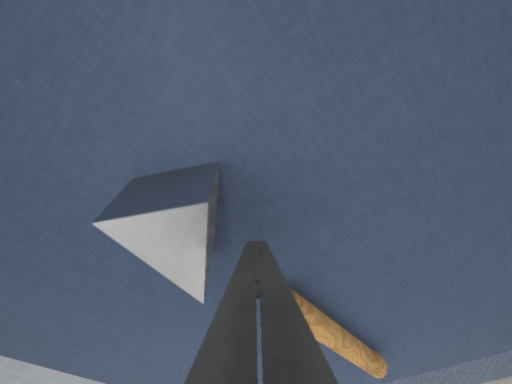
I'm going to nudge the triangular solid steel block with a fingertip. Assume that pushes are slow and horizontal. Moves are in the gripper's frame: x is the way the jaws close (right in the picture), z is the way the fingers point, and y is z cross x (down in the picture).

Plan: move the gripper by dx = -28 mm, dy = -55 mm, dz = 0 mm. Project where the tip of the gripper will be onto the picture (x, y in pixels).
(198, 166)

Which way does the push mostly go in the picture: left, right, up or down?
up

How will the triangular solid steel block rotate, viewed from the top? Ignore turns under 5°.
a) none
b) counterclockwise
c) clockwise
b
